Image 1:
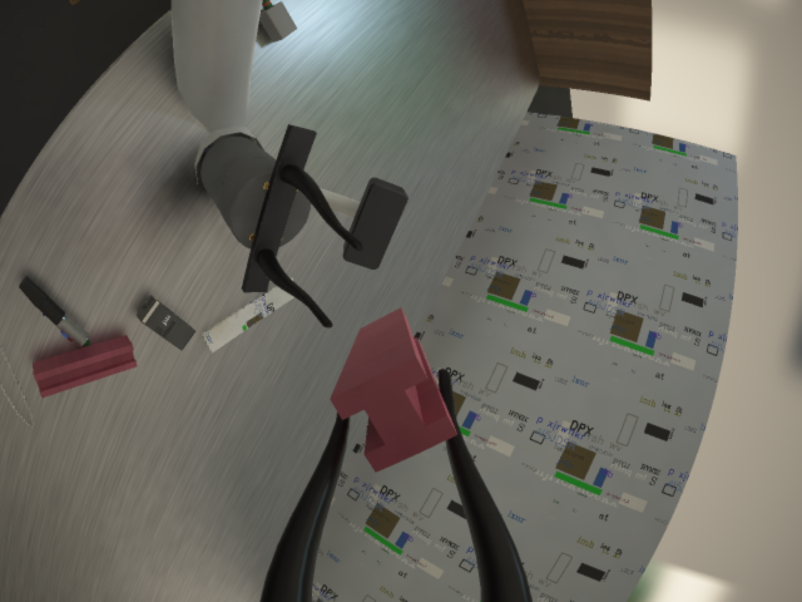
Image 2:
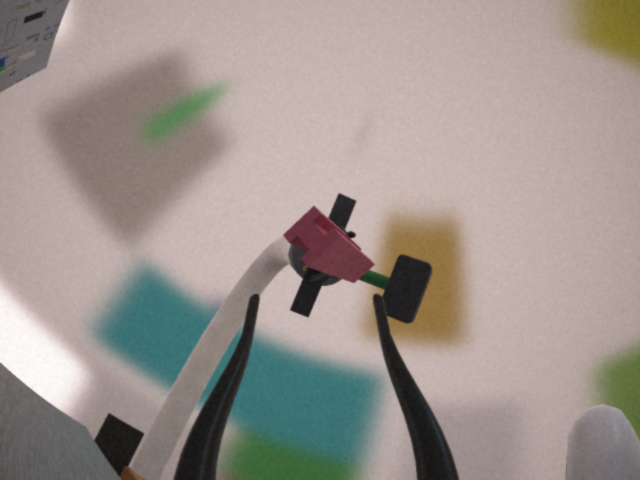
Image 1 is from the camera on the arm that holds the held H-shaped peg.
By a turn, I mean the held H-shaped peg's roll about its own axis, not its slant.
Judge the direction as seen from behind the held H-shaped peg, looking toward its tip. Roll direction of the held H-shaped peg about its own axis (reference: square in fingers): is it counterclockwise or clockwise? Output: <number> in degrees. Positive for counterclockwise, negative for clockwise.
+27

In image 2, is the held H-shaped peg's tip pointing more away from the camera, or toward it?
Toward

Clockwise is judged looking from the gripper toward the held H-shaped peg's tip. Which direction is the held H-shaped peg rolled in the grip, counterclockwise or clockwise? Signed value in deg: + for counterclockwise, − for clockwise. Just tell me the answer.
+27

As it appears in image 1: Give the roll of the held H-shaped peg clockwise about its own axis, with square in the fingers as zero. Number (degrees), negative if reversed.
-27
